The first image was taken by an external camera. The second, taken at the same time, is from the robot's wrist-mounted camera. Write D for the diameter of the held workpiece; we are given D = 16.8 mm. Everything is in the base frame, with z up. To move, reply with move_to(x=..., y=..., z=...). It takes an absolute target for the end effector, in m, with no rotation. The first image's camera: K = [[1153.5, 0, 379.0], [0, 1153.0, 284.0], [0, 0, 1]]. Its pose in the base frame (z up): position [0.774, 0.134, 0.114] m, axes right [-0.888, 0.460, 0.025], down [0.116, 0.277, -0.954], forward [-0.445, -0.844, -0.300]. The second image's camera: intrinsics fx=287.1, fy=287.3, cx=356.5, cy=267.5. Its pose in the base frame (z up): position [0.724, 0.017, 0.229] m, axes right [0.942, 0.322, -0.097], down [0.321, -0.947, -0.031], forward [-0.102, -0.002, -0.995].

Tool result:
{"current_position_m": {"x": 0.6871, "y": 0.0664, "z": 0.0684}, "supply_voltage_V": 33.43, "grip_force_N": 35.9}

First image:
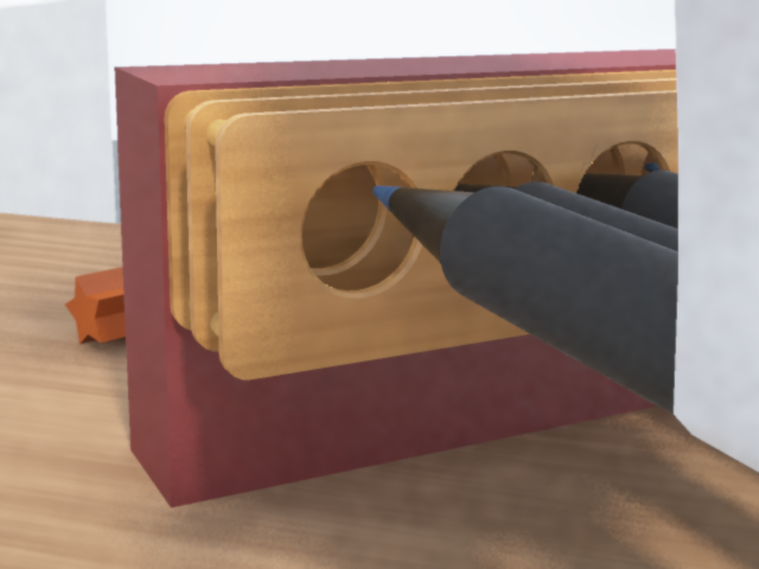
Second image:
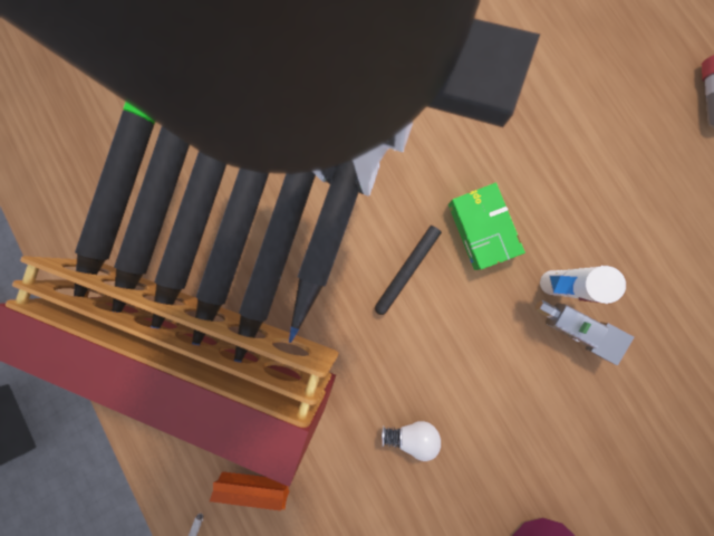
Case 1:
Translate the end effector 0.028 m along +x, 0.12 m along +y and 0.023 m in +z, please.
move_to(x=0.7151, y=0.1864, z=0.0914)
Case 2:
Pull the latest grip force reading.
35.9 N
